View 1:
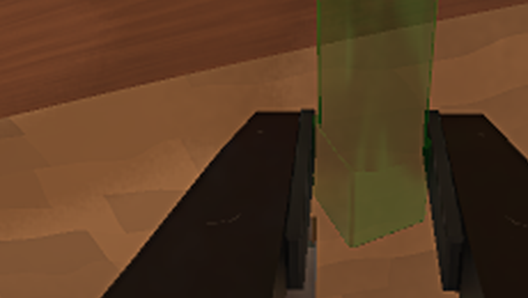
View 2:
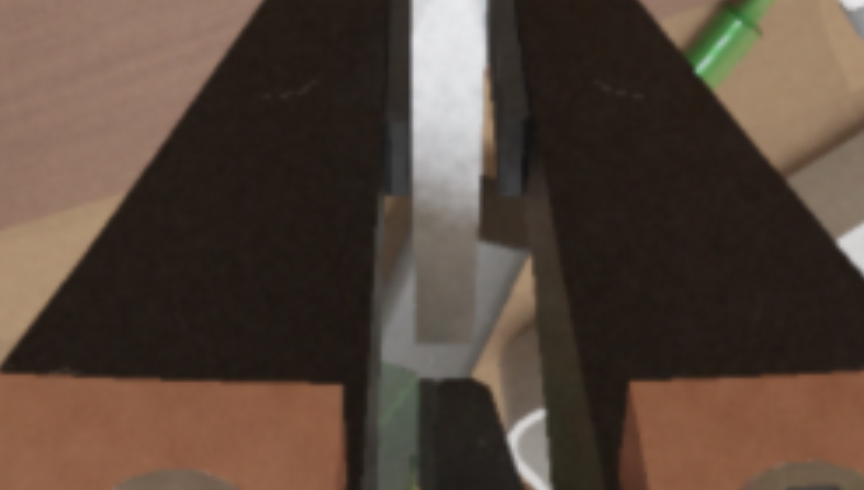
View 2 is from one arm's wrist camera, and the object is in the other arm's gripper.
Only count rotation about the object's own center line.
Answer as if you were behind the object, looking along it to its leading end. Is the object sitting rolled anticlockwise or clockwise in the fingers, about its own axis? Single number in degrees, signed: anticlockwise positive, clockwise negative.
+28
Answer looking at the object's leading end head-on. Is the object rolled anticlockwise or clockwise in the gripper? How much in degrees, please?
28 degrees clockwise
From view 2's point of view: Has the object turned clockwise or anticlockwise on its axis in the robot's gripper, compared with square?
clockwise
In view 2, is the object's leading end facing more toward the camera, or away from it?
toward
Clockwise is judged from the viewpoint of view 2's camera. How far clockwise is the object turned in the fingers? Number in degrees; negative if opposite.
+28
